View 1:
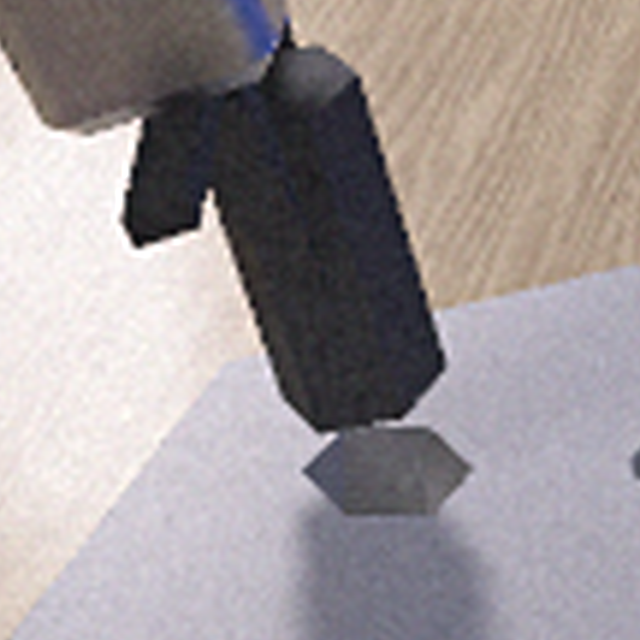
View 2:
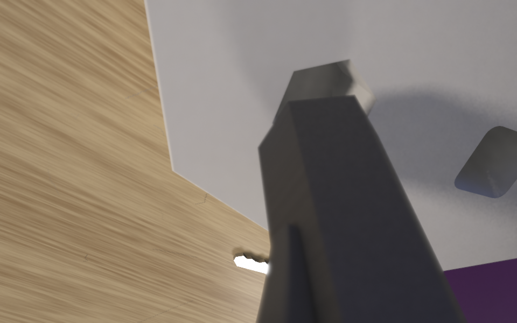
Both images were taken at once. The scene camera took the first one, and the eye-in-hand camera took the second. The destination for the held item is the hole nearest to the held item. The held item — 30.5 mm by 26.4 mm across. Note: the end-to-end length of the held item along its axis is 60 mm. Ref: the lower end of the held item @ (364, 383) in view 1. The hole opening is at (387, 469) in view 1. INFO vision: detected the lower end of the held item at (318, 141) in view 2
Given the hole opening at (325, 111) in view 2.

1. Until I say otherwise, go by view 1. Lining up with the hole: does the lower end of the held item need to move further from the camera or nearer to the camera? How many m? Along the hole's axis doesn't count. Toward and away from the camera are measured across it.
0.0057 m nearer
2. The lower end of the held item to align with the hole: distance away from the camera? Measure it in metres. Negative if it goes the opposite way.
-0.0057
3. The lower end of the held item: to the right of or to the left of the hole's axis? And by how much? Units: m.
0.0041 m left
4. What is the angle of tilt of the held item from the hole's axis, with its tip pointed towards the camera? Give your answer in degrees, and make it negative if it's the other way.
0
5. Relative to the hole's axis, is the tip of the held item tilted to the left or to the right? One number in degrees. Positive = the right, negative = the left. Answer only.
15
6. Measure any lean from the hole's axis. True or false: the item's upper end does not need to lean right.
false
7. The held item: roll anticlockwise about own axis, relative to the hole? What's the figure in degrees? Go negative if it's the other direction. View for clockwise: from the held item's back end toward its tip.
-4
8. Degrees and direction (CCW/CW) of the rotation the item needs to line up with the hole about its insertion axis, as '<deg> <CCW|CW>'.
4 CCW
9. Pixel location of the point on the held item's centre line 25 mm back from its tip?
(326, 267)
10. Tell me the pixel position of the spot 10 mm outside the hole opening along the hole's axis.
(387, 424)
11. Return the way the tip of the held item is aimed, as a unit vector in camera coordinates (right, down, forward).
[0.23, 0.78, 0.59]
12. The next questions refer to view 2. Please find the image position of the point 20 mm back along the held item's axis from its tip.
(336, 202)
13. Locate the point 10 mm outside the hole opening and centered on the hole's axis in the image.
(337, 125)
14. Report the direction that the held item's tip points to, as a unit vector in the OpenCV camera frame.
[-0.09, -0.70, 0.71]
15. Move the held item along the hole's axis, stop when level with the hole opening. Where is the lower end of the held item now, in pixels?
(301, 118)
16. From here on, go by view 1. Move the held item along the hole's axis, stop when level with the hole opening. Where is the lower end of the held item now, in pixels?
(365, 451)
